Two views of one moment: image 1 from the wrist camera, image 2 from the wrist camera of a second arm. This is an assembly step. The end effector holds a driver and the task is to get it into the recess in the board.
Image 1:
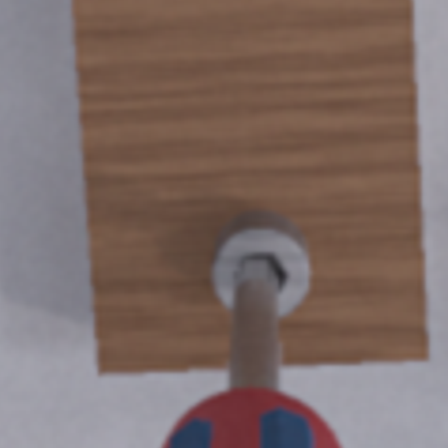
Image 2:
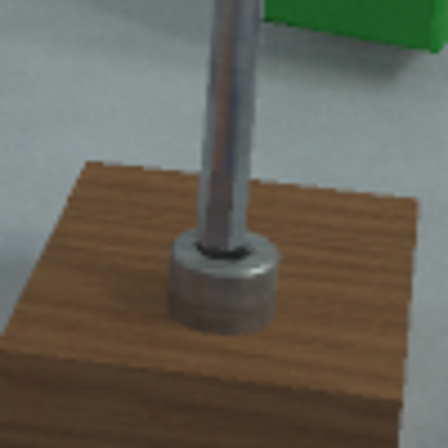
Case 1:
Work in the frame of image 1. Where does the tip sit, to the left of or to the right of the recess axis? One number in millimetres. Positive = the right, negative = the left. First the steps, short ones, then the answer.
Tip at [255, 277], recess at [261, 276]
Gap along the axis ≈ 0.3 mm
Pushed straight in, it lands at [255, 276]
Its miss has a component of 5.3 px to the left
Scale that way ≈ 7.54 px/mm
Offset = 5.3 / 7.54 = 0.7 mm
So: -0.7
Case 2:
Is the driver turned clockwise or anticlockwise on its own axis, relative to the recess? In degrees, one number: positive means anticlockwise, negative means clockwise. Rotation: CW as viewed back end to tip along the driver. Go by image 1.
-2
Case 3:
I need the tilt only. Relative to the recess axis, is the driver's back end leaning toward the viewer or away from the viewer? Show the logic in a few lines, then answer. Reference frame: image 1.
If it were straight, the driver would be seen about 21° from end-on
It's seen about 16° from end-on
Its back end leans 21 - 16 = 5° toward the viewer, so its tip points away from the viewer
So: Toward
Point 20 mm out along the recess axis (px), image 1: [262, 337]
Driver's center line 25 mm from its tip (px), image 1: [254, 338]
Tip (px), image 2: [219, 245]
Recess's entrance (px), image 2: [225, 248]
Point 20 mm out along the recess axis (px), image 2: [237, 89]
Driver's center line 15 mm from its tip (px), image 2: [229, 122]
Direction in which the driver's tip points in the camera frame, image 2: [-0.08, 0.97, 0.23]
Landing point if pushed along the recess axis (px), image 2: [219, 247]
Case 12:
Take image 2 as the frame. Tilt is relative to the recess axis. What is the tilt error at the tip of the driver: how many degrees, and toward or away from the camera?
5° toward the camera
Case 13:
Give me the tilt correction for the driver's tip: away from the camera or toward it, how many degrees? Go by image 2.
Away from the camera, 5°
